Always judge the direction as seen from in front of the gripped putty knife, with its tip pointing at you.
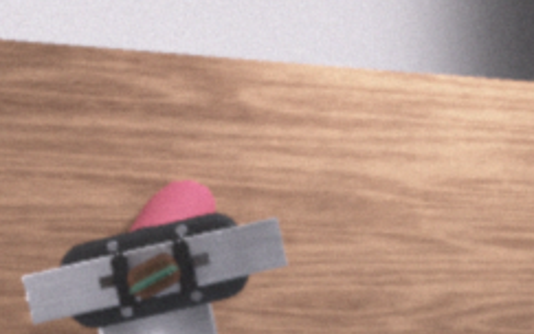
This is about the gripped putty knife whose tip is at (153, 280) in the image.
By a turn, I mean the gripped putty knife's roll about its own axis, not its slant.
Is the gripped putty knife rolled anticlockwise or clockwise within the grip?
anticlockwise
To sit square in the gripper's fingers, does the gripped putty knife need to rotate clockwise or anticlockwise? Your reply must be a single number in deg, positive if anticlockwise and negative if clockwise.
-15
